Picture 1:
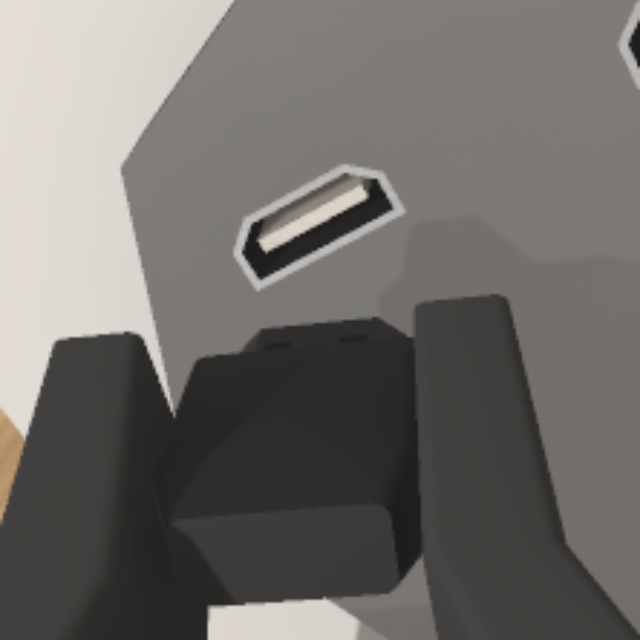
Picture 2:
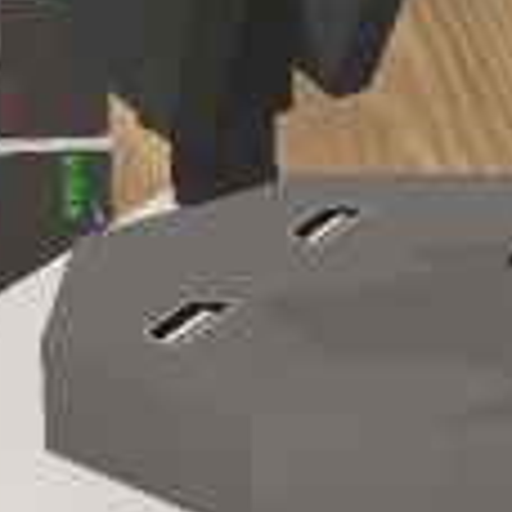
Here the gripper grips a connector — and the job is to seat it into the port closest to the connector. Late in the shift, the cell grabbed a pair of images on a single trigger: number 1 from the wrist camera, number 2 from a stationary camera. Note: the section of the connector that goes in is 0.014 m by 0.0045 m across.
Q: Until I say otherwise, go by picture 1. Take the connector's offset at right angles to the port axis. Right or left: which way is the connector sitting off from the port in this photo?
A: right
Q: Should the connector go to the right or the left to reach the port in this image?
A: The left
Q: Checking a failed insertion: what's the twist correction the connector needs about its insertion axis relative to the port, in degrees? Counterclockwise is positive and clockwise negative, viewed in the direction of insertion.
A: 22°
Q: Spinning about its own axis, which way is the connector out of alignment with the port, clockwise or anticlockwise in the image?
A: It's out clockwise.
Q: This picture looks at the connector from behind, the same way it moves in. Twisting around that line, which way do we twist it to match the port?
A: Counterclockwise.
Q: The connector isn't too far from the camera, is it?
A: Yes, it is.
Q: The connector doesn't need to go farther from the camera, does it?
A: No, it doesn't.
